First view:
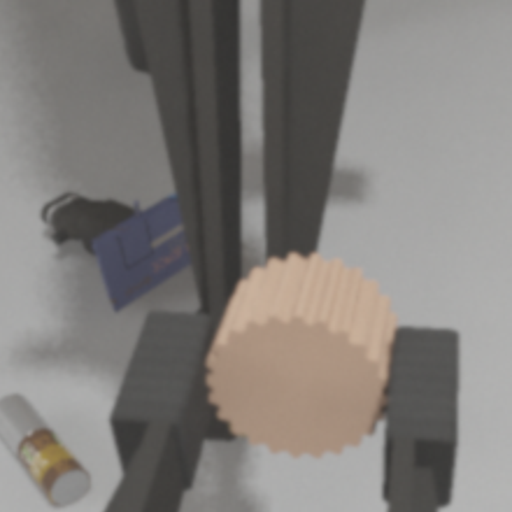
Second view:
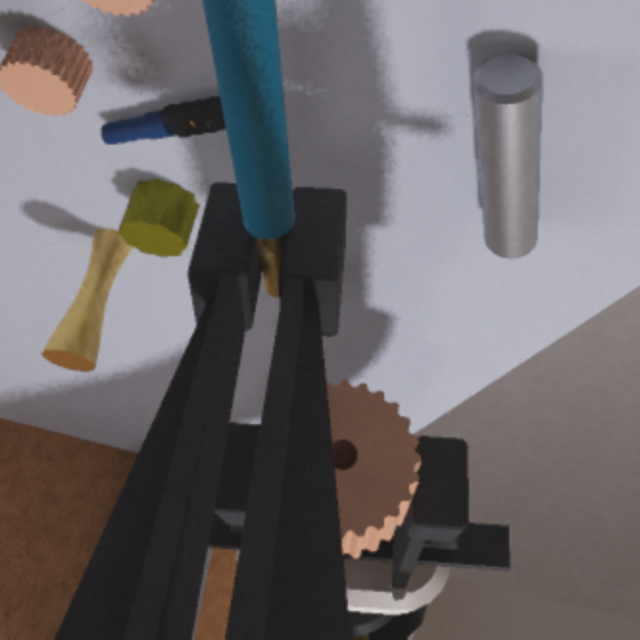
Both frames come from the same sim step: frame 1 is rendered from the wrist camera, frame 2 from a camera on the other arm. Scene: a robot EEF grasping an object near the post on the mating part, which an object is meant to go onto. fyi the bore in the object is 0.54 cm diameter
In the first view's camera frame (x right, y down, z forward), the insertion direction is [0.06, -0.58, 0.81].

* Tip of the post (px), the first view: (243, 427)
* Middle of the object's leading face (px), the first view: (314, 325)
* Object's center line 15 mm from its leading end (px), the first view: (298, 383)
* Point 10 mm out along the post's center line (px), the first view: (232, 465)
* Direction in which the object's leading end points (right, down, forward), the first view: [0.09, -0.57, 0.82]
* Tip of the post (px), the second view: (278, 285)
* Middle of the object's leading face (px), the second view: (342, 454)
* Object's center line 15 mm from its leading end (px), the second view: (340, 479)
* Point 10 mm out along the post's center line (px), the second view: (281, 309)
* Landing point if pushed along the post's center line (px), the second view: (342, 444)
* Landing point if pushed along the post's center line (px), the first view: (318, 304)
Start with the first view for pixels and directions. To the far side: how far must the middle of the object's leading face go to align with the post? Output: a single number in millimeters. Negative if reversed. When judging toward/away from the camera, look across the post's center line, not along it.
+31.9
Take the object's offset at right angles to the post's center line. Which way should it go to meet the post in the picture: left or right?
Left
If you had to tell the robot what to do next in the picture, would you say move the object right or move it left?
I'd say move it left.
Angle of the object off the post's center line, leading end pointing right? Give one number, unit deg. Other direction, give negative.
+2
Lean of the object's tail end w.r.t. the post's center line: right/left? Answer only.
Left
